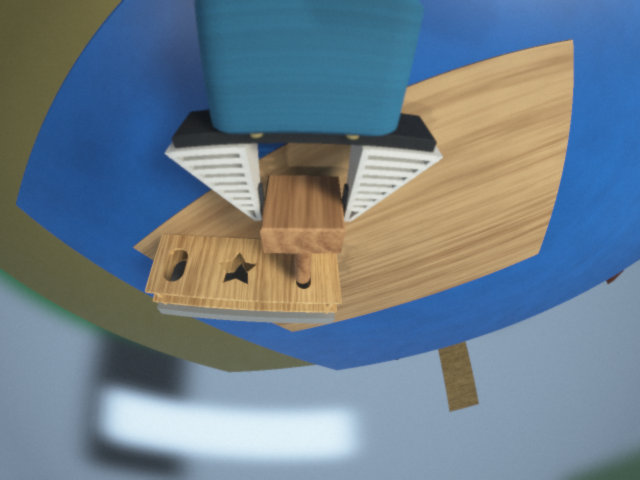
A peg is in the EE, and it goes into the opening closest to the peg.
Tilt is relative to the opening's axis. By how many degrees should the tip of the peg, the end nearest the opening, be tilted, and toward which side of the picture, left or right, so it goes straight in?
5° to the left
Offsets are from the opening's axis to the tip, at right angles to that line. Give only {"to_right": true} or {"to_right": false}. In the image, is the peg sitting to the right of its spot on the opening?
{"to_right": false}
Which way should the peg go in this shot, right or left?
It should go right.
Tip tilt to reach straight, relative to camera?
2° toward the camera.
